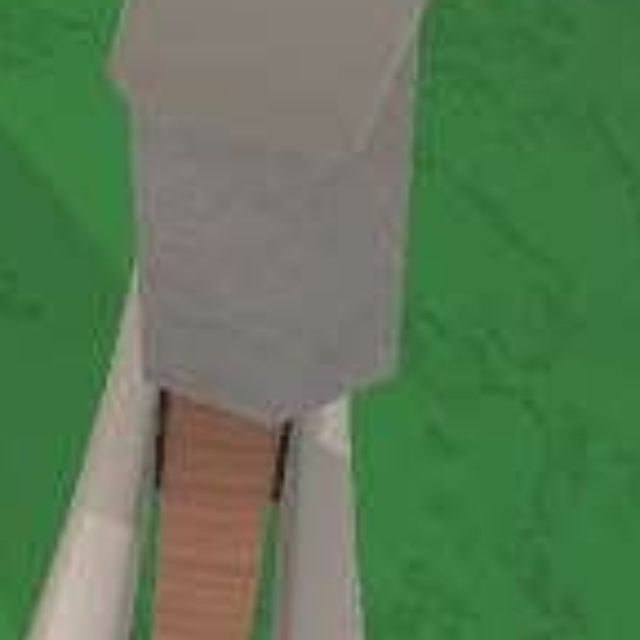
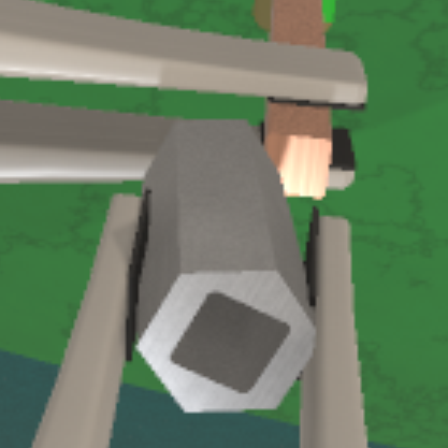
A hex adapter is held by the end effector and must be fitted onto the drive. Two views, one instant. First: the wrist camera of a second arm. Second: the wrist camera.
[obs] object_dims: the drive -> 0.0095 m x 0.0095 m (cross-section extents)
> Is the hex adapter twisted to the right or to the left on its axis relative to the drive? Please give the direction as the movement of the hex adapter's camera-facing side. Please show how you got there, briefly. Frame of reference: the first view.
Across its leading end, its midline runs from (152, 297) to (387, 375)
Matched to the drive, that would run from (135, 329) to (398, 340)
So it's rolled about 24° to the left
So: left
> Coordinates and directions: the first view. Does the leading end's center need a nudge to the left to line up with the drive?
yes
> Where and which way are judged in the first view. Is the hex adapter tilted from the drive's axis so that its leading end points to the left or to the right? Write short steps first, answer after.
Leading end at (266, 335)
10 mm back along its center line: (267, 219)
If it were straight, that would be at (280, 229)
The difference has a component of 14.2 px to the left
At about 15.06 px/mm, that's 14.2 / 15.06 = 0.9 mm
Its rear end leans asin(0.9 / 10) = 5° that way, so its leading end points to the right
So: right
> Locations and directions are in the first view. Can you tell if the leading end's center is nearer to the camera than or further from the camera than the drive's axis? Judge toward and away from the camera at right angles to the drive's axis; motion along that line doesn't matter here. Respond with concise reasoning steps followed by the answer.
The first view: leading end at (266, 335), drive at (246, 234)
The second view: leading end at (211, 175), drive at (296, 166)
Let g be the gap along the axis, d the offset away from the first view's camera, and s the offset to the right in the first view
s ≈ 2.4 mm
In the first view it looks -6.9 mm out along the axis: 0.75 g + 0.66 d - 0.01 s = -6.9
In the second view it looks -12.2 mm across the axis (right is positive): 0.99 d - 0.13 s = -12.2
Solving: g = 1.4 mm, d = -12.0 mm
So: nearer
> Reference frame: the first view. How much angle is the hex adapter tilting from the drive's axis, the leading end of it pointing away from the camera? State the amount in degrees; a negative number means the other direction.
-6
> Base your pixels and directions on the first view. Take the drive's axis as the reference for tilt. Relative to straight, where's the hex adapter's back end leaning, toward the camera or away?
It's leaning away from the camera.
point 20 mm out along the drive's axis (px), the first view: (270, 16)
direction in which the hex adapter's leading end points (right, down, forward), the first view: [0.01, 0.84, 0.54]
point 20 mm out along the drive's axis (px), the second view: (296, 234)
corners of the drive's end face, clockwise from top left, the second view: (267, 133), (333, 140), (324, 198), (260, 191)
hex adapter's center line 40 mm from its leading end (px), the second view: (225, 308)
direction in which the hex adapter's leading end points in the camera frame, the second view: [-0.05, -0.33, 0.94]
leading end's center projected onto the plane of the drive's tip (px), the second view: (212, 170)
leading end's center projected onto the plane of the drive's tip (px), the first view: (264, 348)
